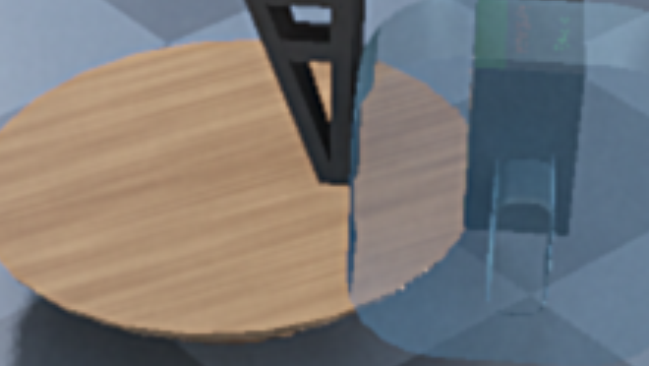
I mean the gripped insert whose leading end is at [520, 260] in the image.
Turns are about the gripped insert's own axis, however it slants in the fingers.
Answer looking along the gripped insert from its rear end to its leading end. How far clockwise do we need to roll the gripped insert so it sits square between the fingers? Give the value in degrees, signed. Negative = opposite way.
3.4

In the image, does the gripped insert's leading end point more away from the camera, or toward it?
Toward
